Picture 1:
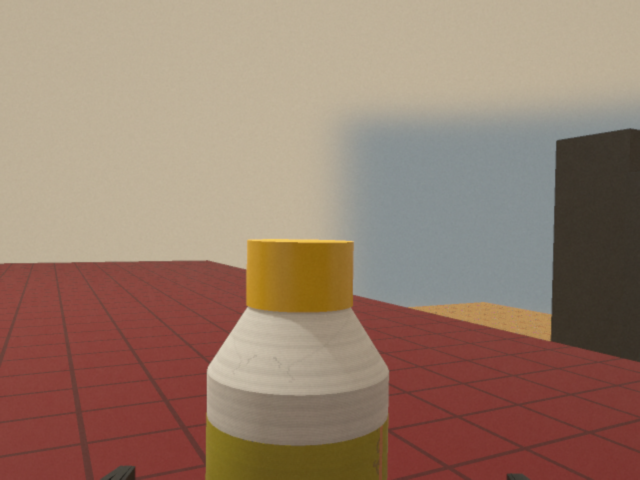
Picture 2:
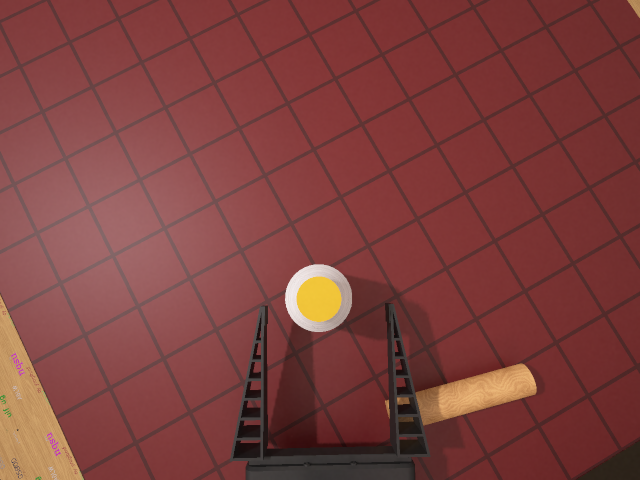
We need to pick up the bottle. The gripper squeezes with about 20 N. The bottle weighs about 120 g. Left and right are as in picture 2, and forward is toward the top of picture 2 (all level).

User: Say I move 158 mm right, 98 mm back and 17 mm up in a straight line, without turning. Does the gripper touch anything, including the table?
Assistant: No
